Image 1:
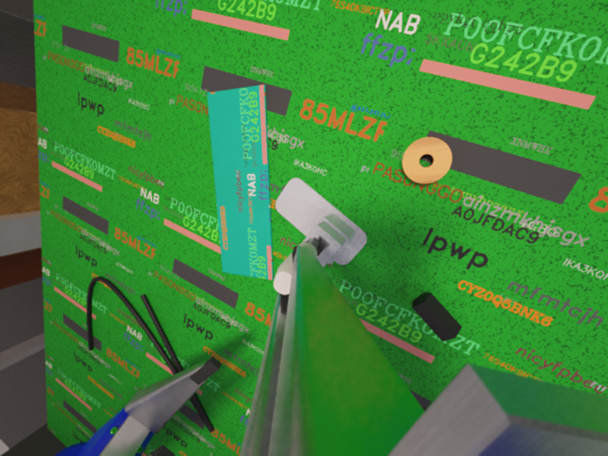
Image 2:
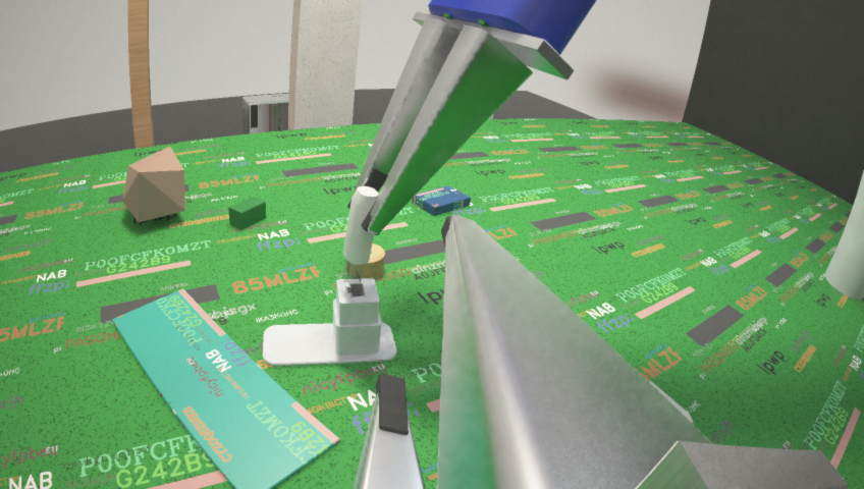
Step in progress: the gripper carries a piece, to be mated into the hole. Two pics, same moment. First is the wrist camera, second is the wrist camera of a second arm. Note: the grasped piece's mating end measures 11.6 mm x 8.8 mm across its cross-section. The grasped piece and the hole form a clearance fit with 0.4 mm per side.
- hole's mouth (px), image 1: (319, 247)
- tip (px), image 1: (311, 246)
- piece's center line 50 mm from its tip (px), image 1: (287, 279)
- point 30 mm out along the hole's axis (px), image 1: (303, 260)
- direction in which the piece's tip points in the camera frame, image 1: [0.29, -0.28, 0.92]
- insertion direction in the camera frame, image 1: [0.38, -0.22, 0.90]
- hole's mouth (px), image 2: (357, 290)
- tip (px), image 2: (352, 279)
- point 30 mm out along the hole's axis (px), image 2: (359, 245)
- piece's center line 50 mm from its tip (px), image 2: (366, 199)
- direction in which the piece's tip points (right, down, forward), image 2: [-0.22, 0.87, 0.44]
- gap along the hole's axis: 7.4 mm
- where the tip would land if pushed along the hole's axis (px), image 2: (351, 290)
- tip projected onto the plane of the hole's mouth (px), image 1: (315, 243)
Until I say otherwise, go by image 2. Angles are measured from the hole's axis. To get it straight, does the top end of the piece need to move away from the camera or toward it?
Toward
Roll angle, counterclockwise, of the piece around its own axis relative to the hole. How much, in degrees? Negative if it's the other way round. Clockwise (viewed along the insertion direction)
13
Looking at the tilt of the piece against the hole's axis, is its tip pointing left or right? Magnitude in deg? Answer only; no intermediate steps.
left, 6°
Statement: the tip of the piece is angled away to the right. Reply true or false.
false
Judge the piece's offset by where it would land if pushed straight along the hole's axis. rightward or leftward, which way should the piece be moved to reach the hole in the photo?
rightward
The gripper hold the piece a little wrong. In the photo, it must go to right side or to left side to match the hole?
Right side
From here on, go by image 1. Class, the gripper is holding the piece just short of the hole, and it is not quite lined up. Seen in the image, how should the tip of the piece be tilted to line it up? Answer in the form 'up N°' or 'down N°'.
down 3°
